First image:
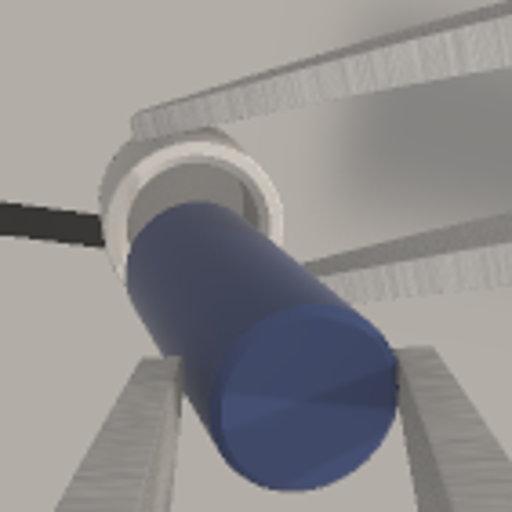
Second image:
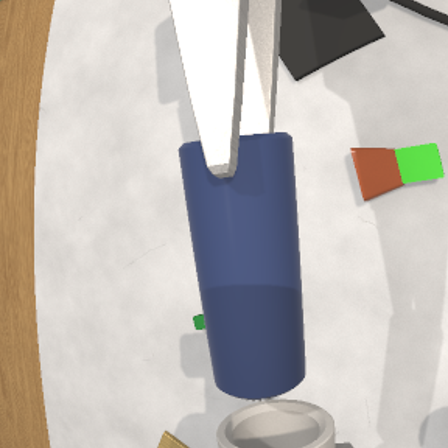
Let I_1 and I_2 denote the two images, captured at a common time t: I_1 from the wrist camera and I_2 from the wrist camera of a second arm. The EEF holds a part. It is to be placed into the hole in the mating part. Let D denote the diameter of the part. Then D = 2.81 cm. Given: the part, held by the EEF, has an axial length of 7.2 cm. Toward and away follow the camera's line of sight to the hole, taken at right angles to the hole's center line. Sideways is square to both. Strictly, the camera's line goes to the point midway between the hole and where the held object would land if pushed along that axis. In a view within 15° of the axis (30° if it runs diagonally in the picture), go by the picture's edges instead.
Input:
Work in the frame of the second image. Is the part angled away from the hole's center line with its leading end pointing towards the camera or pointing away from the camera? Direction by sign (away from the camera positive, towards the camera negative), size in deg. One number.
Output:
+6
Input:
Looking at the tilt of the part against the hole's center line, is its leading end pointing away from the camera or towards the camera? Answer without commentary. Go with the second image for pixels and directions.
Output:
away
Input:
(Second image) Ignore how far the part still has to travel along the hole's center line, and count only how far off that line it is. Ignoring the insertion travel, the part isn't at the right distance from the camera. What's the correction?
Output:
Bring it closer to the camera.
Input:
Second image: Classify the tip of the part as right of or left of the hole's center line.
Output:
left
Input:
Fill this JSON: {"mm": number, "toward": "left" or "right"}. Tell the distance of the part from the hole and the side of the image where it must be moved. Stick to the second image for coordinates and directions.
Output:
{"mm": 3.0, "toward": "right"}
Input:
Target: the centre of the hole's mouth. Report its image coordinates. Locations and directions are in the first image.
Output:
[194, 230]
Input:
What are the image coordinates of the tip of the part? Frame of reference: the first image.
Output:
[194, 269]
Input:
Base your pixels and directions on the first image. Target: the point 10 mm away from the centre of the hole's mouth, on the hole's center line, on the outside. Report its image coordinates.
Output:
[200, 243]
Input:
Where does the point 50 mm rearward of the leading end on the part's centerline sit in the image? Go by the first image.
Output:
[265, 352]
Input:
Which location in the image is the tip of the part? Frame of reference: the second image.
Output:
[260, 377]
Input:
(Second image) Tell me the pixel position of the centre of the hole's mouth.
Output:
[275, 425]
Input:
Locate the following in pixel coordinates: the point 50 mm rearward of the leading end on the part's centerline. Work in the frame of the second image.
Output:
[243, 216]
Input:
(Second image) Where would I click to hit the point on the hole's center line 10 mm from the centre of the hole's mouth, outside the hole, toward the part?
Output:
[272, 397]
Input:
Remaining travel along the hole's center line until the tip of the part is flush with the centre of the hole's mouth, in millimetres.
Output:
15.8 mm
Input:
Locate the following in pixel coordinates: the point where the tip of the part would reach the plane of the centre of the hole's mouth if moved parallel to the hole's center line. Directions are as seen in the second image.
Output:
[265, 421]
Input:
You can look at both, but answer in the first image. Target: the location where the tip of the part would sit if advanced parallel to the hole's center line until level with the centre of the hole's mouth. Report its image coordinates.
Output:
[184, 247]
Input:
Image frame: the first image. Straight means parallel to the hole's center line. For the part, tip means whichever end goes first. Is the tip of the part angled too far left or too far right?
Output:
Too far left
